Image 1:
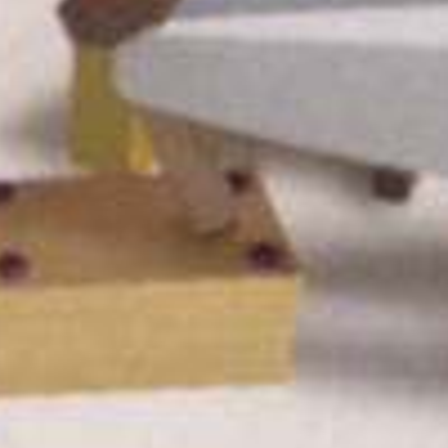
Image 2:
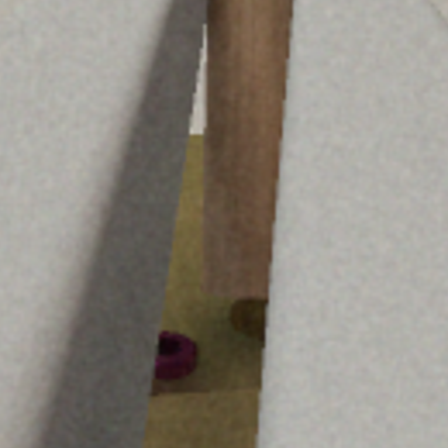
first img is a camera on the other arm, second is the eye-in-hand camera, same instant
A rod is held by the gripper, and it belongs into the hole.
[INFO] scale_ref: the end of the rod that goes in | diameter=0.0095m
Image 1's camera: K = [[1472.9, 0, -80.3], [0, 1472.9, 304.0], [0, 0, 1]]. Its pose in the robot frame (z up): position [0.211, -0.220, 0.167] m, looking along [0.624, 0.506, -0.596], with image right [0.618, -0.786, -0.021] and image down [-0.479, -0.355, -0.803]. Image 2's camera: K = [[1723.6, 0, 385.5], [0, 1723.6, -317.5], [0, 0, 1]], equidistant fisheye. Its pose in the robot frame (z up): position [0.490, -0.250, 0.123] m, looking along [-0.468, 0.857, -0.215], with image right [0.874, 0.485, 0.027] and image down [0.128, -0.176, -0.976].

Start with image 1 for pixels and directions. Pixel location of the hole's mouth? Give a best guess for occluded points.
(207, 221)

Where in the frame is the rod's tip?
(211, 216)

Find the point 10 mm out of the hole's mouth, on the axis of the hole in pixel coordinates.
(212, 172)

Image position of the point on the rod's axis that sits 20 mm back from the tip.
(171, 121)

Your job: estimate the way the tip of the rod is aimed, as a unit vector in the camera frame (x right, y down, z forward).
[0.43, 0.76, 0.49]

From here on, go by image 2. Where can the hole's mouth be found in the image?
(279, 314)

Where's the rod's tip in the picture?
(247, 291)

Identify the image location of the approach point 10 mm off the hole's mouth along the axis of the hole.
(279, 232)

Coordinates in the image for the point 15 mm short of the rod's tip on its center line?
(250, 146)

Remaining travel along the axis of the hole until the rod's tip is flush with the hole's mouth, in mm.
3 mm

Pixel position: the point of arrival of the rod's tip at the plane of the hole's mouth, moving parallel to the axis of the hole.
(247, 316)

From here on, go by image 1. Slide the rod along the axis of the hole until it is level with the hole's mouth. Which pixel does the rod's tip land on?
(210, 231)

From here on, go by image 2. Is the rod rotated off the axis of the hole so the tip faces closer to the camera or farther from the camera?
closer

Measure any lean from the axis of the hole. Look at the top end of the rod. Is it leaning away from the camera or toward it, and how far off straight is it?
Away from the camera, 25 degrees

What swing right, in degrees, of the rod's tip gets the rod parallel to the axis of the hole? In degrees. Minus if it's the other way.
1

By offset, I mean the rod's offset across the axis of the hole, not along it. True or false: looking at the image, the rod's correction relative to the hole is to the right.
True

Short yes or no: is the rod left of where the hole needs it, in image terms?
Yes

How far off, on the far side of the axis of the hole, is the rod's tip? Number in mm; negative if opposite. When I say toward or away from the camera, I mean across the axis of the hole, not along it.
0

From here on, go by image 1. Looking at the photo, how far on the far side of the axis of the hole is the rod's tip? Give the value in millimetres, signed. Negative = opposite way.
-3

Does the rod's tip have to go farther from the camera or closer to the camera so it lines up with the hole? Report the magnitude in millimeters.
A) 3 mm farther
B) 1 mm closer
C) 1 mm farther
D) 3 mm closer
A
